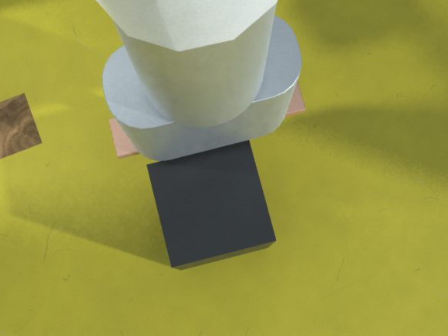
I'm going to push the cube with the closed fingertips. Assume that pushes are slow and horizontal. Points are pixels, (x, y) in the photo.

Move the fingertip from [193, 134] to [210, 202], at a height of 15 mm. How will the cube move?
It slides along with almost no turn.
